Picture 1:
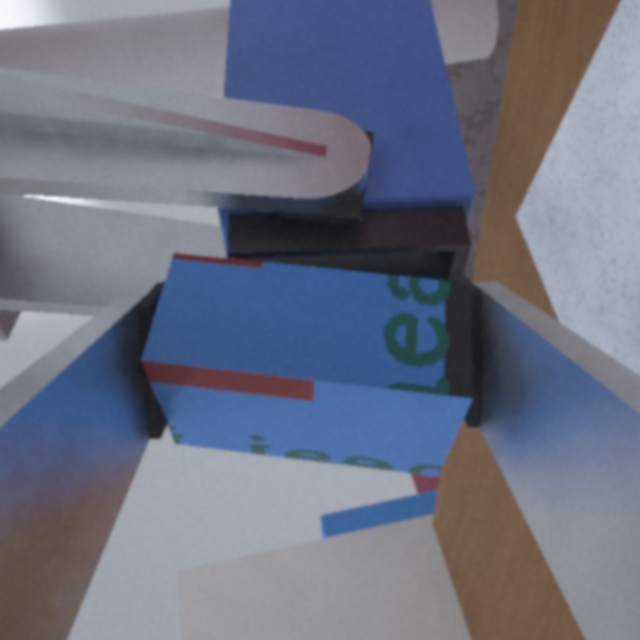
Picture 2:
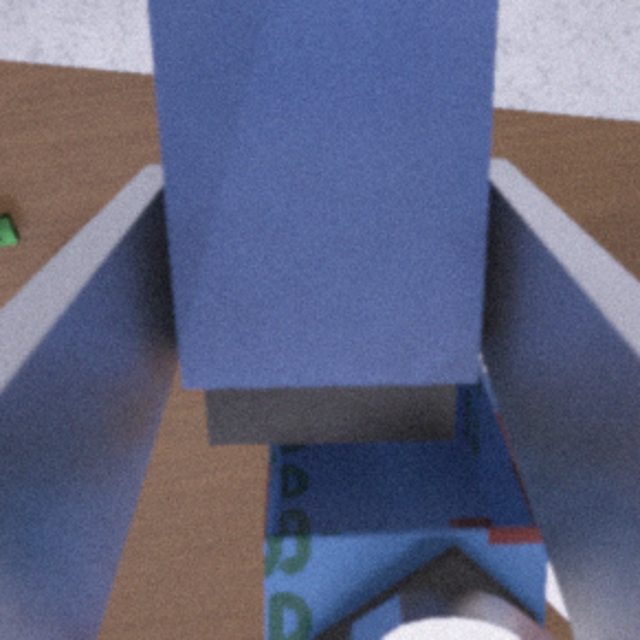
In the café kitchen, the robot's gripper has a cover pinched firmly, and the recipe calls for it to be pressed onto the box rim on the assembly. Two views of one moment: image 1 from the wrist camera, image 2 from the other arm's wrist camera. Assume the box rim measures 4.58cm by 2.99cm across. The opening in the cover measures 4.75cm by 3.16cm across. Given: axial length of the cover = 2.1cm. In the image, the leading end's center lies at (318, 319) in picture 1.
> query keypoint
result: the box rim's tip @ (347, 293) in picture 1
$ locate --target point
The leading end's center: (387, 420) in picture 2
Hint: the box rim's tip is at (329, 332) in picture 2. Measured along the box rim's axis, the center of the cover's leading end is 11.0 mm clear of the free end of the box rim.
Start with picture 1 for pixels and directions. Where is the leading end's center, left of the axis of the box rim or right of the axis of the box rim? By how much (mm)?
Left, 5.8 mm

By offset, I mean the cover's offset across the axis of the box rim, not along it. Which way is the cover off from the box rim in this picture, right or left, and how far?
Left, 5.8 mm

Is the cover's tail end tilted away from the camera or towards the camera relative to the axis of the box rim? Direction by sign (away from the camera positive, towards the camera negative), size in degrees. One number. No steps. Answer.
0

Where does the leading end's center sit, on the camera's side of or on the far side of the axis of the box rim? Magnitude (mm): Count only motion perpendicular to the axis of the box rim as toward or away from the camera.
Camera's side, 8.3 mm

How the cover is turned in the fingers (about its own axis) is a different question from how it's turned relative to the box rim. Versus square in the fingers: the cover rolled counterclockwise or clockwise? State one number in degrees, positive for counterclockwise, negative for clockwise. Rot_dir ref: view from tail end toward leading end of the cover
-1

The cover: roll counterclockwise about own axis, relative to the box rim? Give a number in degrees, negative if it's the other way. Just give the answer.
-1
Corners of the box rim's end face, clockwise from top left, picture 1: (226, 253), (471, 244), (449, 327), (242, 335)
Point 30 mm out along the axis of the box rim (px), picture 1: (357, 433)
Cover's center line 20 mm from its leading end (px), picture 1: (304, 420)
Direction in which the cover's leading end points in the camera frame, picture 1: [0.13, -0.80, 0.59]
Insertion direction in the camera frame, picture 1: [-0.03, -0.79, 0.61]
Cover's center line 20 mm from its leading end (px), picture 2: (386, 541)
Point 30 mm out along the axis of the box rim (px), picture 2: (332, 491)
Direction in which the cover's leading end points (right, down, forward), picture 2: [0.00, -0.97, -0.22]
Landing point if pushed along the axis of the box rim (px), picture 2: (388, 357)
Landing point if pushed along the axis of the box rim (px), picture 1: (316, 271)

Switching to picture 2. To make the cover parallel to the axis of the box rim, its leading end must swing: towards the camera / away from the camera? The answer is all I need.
Towards

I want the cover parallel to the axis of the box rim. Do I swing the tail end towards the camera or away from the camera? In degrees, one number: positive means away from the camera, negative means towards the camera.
9
